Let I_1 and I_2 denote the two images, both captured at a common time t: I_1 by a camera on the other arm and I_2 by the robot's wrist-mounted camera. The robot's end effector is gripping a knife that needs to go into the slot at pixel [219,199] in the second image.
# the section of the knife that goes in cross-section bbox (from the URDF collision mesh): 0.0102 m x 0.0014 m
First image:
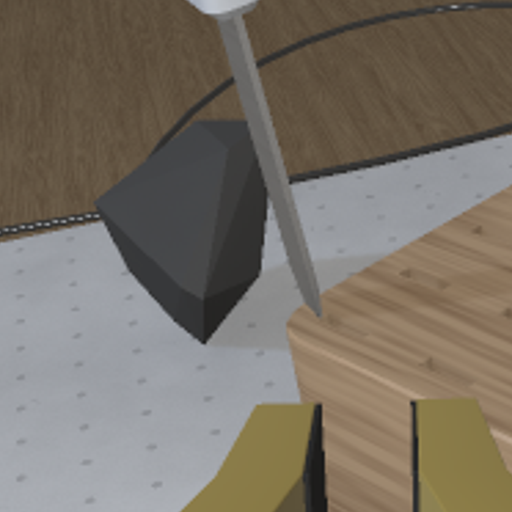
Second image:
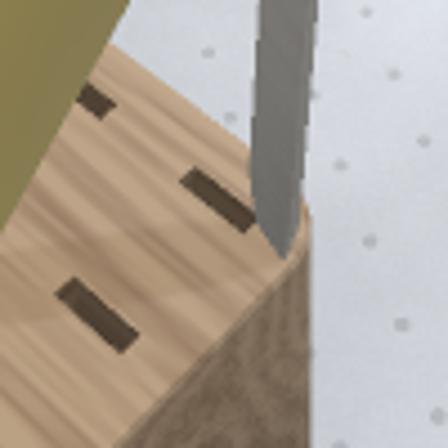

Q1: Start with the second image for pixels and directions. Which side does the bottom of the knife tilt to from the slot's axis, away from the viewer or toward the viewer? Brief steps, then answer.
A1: If it were straight, the knife would be seen about 33° from end-on
It's seen about 38° from end-on
Its top leans 38 - 33 = 5° away from the viewer, so its bottom points toward the viewer
Answer: toward
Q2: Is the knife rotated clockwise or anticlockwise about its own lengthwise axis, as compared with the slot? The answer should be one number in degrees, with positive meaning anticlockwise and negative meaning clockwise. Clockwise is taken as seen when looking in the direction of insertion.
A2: -17
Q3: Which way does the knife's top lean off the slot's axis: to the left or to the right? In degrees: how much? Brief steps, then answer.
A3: Bottom at (270, 239)
30 mm back along its center line: (282, 70)
If it were straight, that would be at (266, 86)
The difference has a component of 18.1 px to the right
At about 8.63 px/mm, that's 18.1 / 8.63 = 2.1 mm
Its top leans asin(2.1 / 30) = 4° that way, so its bottom points to the left
Answer: right, 4°
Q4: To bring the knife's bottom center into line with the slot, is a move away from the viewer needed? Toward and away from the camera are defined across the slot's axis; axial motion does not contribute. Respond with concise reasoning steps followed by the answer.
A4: The second image: bottom at (270, 239), slot at (219, 199)
The first image: bottom at (313, 309), slot at (345, 325)
Let g be the gap along the axis, d the offset away from the second image's camera, and s the offset to the right in the second image
s ≈ 6.3 mm
In the second image it looks -5.5 mm out along the axis: 0.57 g + 0.82 d - 0.02 s = -5.5
In the first image it looks 4.0 mm out along the axis: 0.86 g - 0.5 d + 0.06 s = 4.0
Solving: g = 0.3 mm, d = -6.8 mm
Answer: yes
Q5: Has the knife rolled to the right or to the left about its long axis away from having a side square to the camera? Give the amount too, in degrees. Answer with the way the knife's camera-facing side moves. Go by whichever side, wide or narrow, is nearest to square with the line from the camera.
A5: right, 33°
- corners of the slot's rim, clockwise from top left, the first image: (318, 320), (331, 312), (374, 331), (361, 339)
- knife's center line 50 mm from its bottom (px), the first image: (243, 67)
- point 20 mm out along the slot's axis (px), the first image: (329, 230)
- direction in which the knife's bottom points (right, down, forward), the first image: [0.18, 0.73, 0.66]
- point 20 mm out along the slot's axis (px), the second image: (212, 101)
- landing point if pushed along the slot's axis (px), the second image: (270, 241)
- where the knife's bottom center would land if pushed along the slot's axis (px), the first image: (314, 311)
